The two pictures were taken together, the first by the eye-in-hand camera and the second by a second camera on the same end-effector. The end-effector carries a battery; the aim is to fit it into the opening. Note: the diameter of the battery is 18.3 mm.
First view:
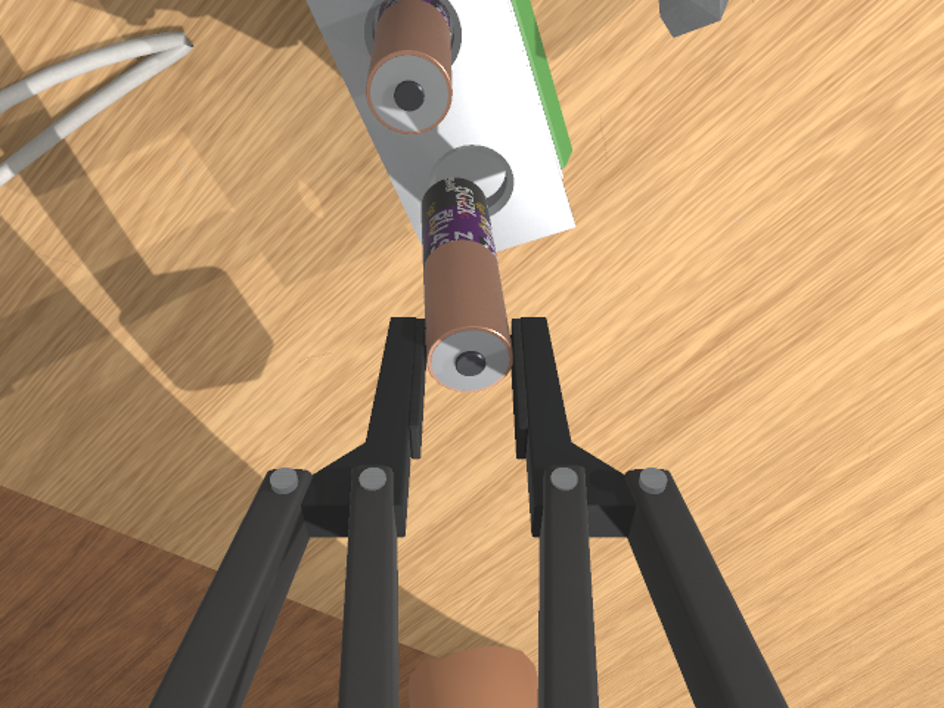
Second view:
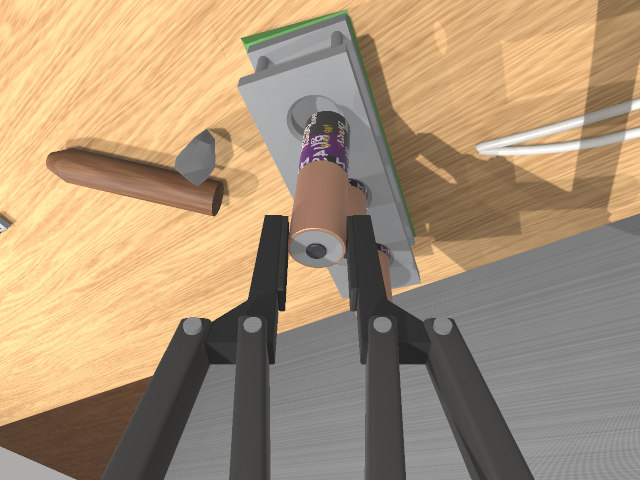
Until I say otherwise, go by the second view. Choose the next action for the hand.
Shift the battery 5 mm to the left and 2 mm away from the viewer. Then guide it straight in.
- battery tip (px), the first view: (454, 207)
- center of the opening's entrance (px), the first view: (471, 184)
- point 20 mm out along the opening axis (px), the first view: (474, 222)
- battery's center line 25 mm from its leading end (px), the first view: (459, 257)
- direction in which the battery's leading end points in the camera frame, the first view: [-0.07, -0.65, 0.76]
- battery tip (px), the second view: (327, 130)
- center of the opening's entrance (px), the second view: (315, 121)
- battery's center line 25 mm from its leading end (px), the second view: (323, 169)
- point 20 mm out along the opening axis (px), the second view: (313, 148)
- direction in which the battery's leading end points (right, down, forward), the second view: [0.07, -0.72, 0.69]
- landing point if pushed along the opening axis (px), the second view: (327, 117)
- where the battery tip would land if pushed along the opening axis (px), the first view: (453, 189)

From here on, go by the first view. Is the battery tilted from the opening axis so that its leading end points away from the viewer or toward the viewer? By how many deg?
1.5 deg away

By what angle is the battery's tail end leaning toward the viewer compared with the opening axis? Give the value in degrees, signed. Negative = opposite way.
1.5
